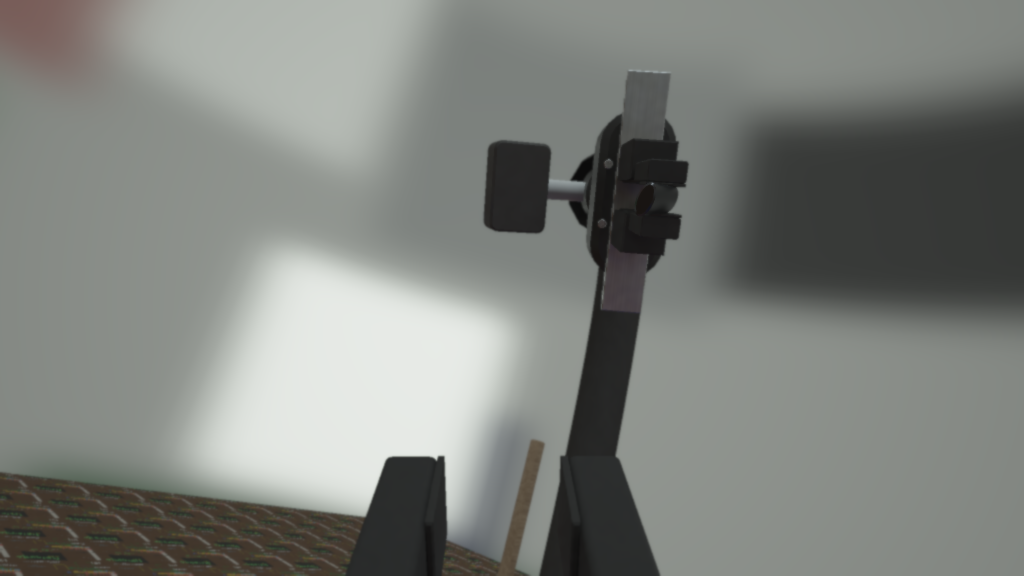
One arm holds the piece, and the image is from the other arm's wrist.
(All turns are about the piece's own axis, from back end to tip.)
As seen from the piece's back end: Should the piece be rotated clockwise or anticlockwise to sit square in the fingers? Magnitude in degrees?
17° clockwise

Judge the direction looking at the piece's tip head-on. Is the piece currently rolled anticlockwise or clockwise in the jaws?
Clockwise

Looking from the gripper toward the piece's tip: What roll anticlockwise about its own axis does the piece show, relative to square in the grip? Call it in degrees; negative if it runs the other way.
17

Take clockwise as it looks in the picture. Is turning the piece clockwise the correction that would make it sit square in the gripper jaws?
No
